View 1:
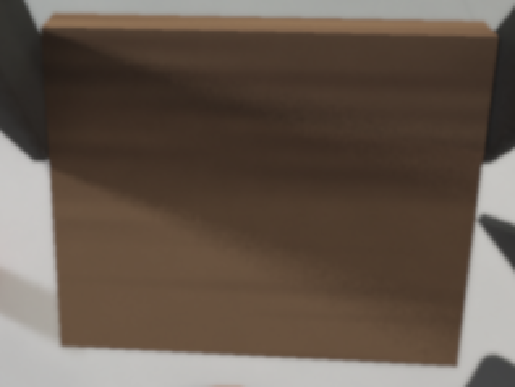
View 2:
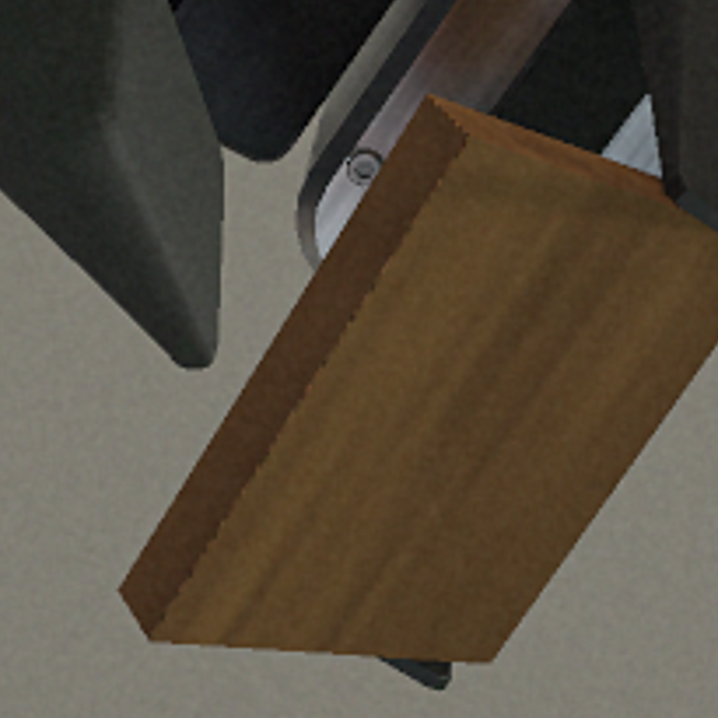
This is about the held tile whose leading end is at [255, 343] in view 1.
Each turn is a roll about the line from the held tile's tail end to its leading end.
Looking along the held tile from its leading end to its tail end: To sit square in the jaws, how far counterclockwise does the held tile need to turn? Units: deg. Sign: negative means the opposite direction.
-4
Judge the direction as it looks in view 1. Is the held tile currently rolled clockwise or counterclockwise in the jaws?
Clockwise
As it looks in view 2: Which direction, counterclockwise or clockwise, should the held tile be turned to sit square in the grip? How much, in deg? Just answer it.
Clockwise, 4°
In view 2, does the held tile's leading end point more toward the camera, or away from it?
Toward
